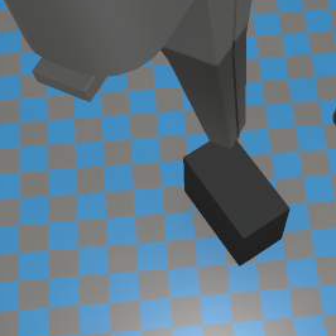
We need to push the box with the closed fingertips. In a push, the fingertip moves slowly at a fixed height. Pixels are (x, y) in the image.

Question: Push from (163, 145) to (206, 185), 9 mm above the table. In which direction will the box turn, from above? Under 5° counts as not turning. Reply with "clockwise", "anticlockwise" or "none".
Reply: none
